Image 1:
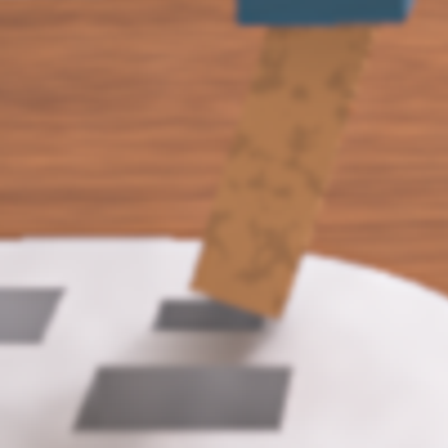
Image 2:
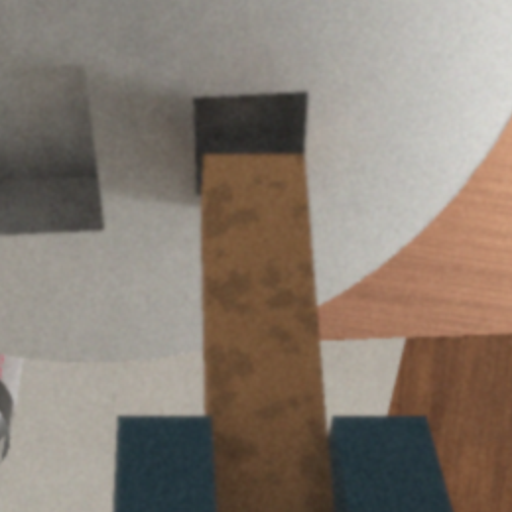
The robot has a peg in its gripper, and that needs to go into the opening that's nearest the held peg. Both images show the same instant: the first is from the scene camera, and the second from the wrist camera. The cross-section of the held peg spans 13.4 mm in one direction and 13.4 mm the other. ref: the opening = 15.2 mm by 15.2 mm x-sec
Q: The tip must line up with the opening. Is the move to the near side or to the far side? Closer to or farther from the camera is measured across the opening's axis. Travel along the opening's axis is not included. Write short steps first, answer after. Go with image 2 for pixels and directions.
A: Image 2: tip at (250, 186), opening at (250, 145)
Image 1: tip at (240, 290), opening at (210, 314)
Let g be the gap along the axis, d the offset away from image 2's camera, and s the offset to the right in image 2
s ≈ -0.6 mm
In image 2 it looks 5.4 mm out along the axis: 0.52 g + 0.86 d = 5.4
In image 1 it looks 3.1 mm out along the axis: 0.95 g + 0.01 d + 0.3 s = 3.1
Solving: g = 3.4 mm, d = 4.2 mm
Answer: Near side
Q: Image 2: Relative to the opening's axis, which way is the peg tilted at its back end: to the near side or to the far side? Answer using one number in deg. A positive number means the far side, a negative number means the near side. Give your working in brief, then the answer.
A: Tip at (250, 186)
30 mm back along its center line: (259, 379)
If it were straight, that would be at (267, 331)
The difference has a component of 55.2 px to the far side
At about 5.97 px/mm, that's 55.2 / 5.97 = 9.2 mm
Its back end leans asin(9.2 / 30) = 18° that way, so its tip points to the near side
Answer: 18
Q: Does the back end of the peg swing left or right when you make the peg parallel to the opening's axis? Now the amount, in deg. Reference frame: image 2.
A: 3° right
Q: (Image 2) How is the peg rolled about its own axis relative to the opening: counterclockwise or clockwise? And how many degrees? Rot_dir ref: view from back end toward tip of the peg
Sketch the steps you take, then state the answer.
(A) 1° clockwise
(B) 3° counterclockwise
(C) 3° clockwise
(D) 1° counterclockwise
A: Across its tip, its midline runs from (202, 186) to (298, 186)
Matched to the opening, that would run from (202, 188) to (298, 185)
So it's rolled about 3° clockwise
Answer: C
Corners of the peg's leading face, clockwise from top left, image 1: (201, 261), (293, 291), (281, 321), (186, 290)
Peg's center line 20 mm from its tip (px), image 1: (283, 156)
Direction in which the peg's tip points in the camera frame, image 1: [-0.28, 0.90, 0.34]
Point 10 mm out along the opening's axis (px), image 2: (255, 186)
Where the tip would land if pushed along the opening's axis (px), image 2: (248, 173)
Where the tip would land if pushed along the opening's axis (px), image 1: (241, 315)
